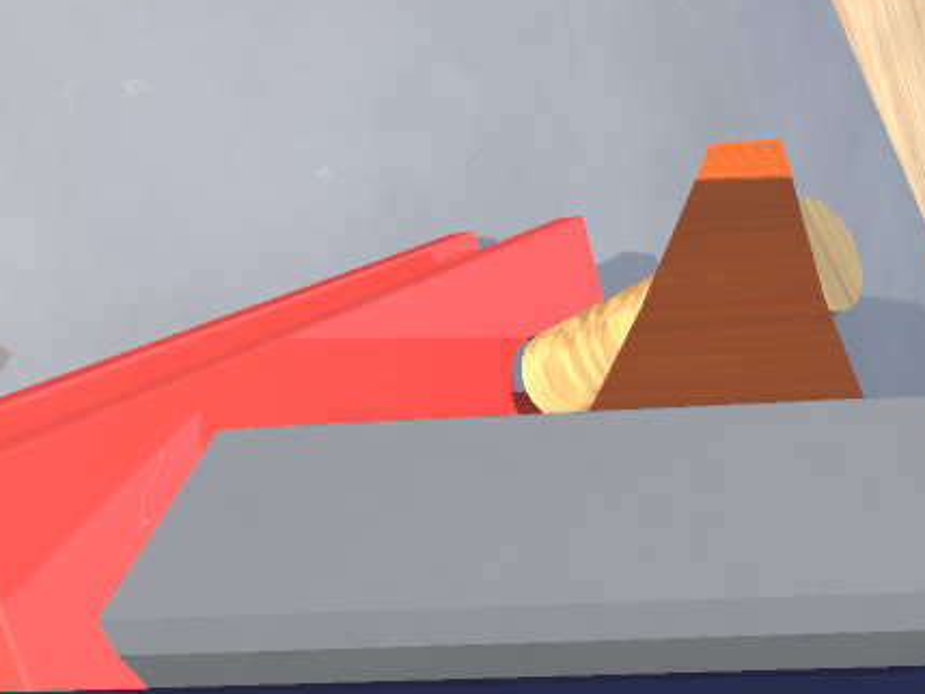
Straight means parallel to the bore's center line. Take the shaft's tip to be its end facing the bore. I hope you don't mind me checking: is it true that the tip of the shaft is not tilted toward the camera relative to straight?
Yes
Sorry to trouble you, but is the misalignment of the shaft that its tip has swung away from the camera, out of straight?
Yes
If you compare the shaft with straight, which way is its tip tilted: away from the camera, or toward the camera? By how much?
Away from the camera, 14 degrees
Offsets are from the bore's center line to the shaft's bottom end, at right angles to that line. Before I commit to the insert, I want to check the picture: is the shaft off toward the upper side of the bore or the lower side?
It's off toward the upper side in the picture.
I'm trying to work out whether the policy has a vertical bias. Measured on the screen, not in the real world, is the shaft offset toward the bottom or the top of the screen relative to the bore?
Top
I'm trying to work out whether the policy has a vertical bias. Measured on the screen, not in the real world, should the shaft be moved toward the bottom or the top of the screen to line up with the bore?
Bottom
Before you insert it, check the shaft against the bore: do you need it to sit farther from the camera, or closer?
Farther
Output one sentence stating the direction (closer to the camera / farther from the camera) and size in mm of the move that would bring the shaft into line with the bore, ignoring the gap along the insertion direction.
Move it 2.3 mm farther from the camera.
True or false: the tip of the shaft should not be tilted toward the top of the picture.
False
